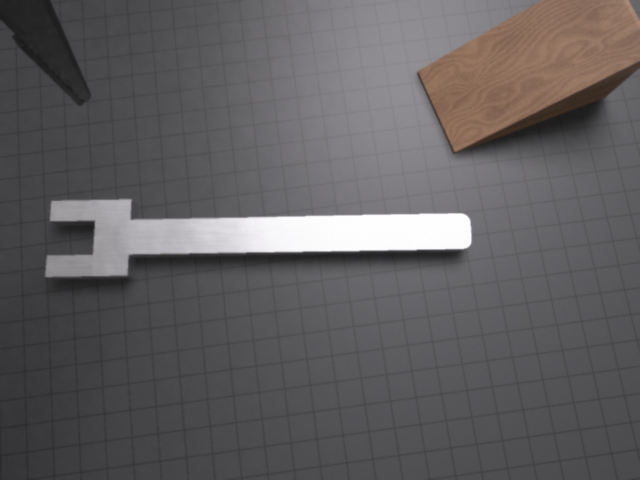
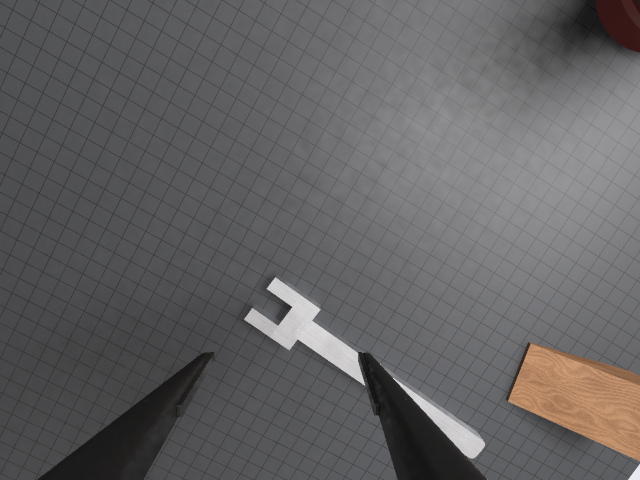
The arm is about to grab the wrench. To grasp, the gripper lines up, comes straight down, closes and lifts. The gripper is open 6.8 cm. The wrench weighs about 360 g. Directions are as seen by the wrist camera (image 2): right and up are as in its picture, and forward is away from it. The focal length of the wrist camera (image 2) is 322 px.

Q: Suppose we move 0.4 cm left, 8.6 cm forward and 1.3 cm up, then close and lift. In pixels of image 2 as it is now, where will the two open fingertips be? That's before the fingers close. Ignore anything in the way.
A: [246, 297] and [338, 297]

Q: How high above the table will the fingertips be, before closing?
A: 0.7 cm

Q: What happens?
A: It swings in the fingers, since they grip too far from its center of mass.

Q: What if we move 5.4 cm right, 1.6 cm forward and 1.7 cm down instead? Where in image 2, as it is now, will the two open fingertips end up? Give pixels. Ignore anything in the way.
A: [327, 378] and [455, 377]

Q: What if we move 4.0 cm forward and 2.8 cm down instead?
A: [236, 379] and [350, 379]

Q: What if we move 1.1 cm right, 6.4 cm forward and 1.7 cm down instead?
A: [261, 346] and [362, 346]

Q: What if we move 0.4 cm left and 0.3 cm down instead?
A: [206, 362] and [349, 362]

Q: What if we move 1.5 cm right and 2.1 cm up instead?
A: [246, 311] and [388, 312]

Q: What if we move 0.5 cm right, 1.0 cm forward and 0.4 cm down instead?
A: [231, 357] and [365, 357]

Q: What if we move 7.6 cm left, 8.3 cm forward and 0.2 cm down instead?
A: [148, 318] and [242, 318]
